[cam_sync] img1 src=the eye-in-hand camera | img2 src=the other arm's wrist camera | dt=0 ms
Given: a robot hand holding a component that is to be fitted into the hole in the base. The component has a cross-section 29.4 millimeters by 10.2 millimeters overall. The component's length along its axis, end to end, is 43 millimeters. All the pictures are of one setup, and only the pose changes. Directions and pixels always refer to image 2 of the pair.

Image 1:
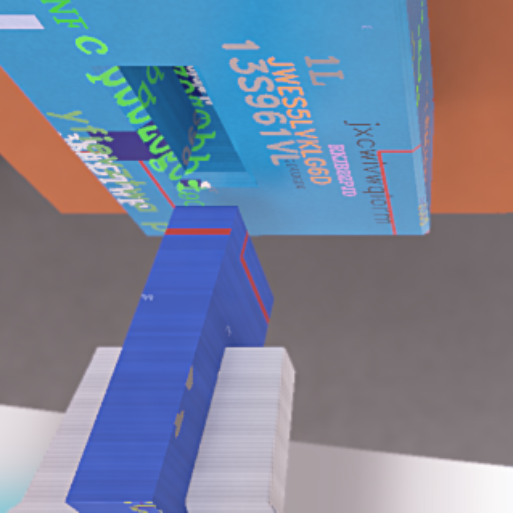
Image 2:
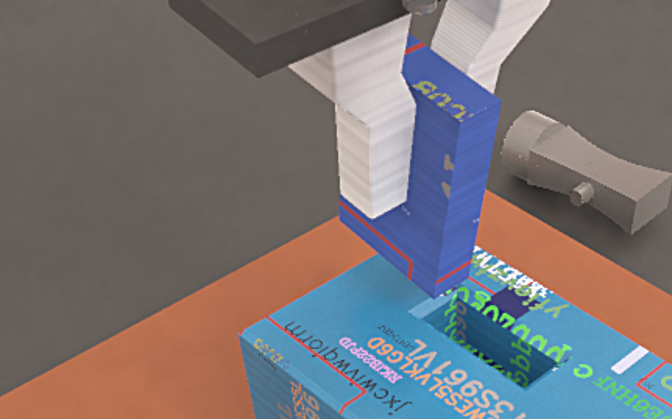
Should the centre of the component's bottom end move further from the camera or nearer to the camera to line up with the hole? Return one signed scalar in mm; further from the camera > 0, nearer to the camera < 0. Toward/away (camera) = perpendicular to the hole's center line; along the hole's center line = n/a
-15.0
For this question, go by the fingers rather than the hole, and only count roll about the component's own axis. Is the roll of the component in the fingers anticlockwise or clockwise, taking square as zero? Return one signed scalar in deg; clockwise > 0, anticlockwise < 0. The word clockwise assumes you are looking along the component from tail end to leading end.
0
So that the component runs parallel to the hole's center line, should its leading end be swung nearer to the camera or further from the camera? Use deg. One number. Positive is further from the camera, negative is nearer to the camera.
-6
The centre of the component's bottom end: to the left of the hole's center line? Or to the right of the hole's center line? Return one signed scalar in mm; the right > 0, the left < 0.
-18.2
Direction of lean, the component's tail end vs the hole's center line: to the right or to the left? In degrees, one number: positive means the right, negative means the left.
6
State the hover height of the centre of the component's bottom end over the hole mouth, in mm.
10.2

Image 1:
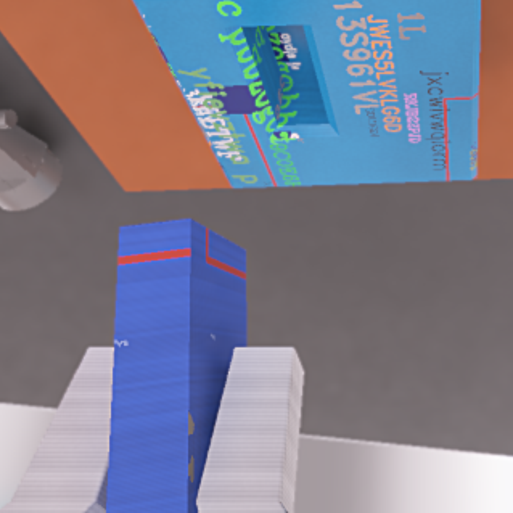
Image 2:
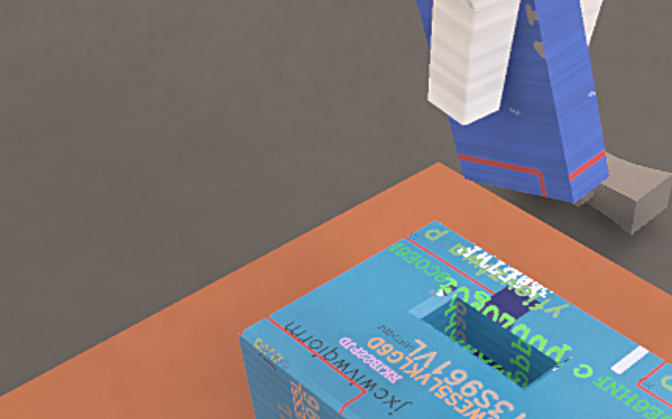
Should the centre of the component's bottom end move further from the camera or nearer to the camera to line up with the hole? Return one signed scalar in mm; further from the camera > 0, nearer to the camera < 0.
-11.2
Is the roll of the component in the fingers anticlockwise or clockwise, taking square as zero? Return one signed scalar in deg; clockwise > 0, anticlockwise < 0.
2
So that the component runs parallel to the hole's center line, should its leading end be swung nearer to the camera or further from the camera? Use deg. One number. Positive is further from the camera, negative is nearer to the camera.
7
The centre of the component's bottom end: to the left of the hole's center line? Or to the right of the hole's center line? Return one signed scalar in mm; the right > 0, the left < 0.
7.0
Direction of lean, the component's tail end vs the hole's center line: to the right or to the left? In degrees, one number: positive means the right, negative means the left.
-16
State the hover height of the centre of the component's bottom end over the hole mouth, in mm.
30.6

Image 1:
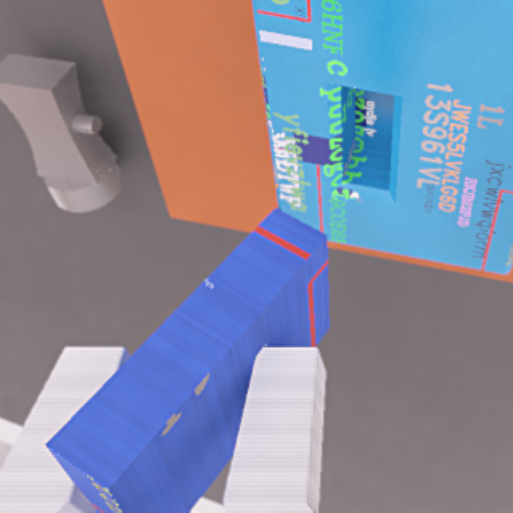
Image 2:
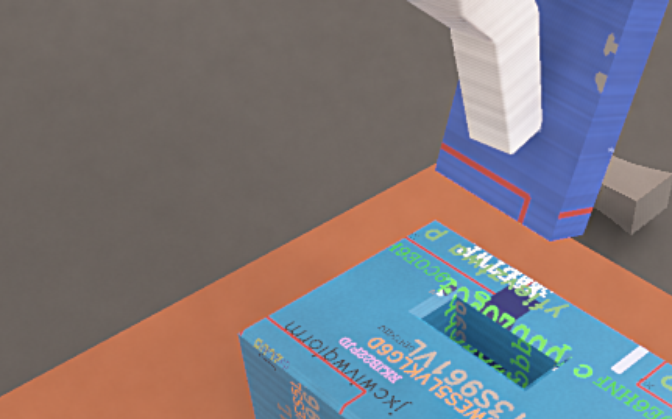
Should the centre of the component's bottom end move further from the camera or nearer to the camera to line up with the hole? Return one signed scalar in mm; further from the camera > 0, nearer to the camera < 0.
-1.5
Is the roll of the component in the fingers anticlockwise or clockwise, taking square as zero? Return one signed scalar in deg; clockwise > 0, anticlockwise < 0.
8
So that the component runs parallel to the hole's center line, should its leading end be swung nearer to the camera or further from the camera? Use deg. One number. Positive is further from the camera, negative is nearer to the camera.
14
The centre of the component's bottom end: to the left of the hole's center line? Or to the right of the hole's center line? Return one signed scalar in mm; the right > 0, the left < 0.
2.3
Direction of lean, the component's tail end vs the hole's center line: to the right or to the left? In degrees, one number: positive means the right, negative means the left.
14
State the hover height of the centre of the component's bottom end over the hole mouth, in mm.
31.4

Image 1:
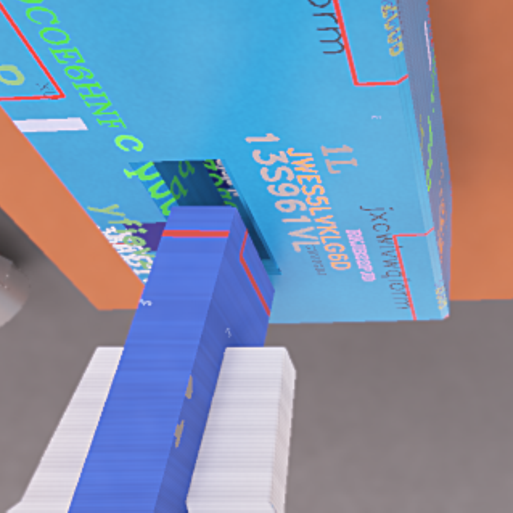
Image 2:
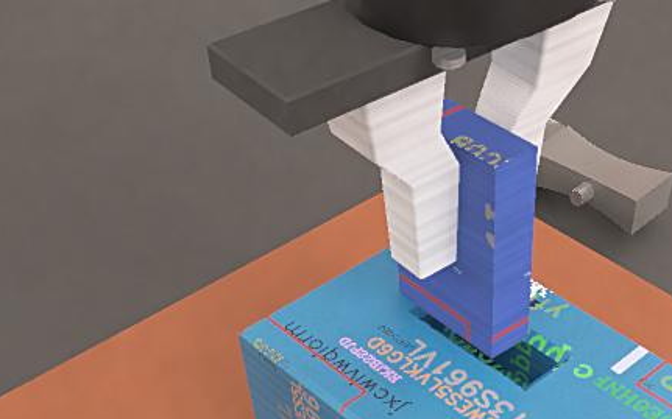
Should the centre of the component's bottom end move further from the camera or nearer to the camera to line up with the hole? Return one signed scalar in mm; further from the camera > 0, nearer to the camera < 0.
-4.7
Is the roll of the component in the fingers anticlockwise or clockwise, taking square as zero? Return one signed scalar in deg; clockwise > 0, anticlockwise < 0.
0
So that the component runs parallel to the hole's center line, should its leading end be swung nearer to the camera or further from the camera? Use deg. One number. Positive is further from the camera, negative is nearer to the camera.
2
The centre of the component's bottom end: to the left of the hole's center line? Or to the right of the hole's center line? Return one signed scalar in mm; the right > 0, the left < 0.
-5.8
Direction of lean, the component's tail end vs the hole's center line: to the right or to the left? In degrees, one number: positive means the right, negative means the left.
-2
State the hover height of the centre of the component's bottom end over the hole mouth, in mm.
0.8

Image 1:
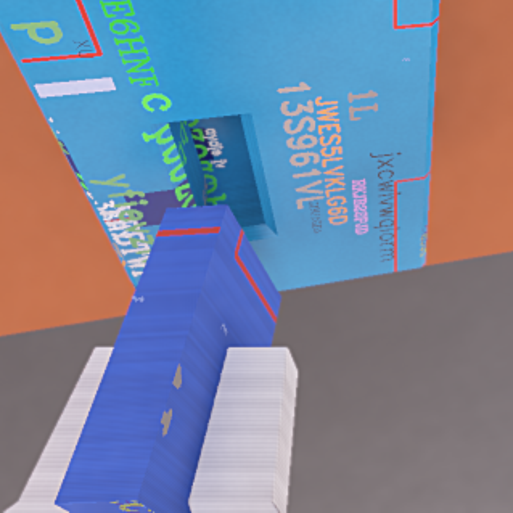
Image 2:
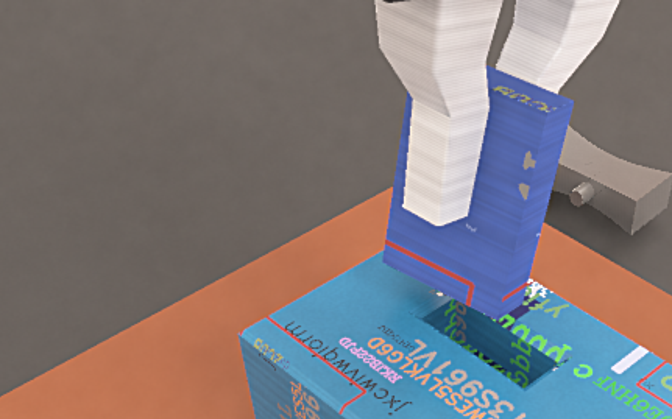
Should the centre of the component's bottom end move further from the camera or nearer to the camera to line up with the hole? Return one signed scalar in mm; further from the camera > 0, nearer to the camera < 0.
-8.6
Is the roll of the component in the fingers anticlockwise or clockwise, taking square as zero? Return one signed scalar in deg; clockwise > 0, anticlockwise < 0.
-6
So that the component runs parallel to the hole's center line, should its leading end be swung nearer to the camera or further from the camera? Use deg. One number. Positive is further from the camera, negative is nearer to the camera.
10
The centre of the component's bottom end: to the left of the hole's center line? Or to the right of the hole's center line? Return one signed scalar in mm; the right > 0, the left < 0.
-8.1
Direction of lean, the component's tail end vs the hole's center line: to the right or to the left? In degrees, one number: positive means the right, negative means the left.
9
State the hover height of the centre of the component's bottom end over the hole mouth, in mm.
6.1

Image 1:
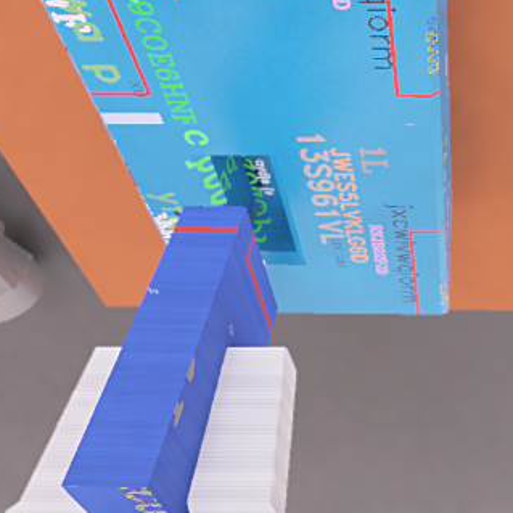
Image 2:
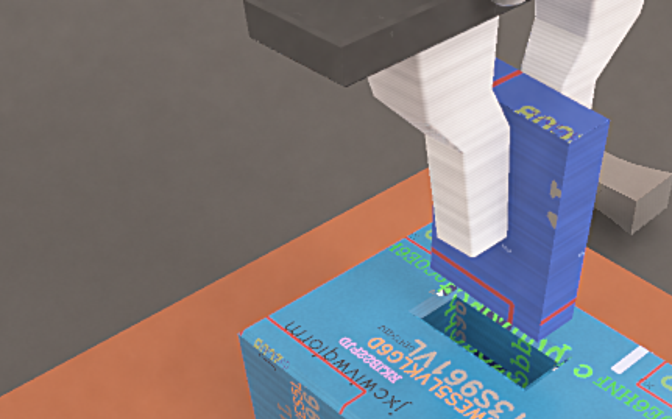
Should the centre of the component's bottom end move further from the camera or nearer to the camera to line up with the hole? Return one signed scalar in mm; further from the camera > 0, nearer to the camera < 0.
1.6
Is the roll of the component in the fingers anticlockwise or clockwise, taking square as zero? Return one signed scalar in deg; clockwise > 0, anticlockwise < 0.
0
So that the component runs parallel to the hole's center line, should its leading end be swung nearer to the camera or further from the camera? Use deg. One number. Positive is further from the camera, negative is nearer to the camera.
-1
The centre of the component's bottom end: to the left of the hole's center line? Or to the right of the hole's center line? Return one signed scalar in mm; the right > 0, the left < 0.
1.8
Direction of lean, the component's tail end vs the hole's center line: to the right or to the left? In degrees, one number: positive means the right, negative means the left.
2
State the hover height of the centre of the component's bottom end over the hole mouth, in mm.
12.1
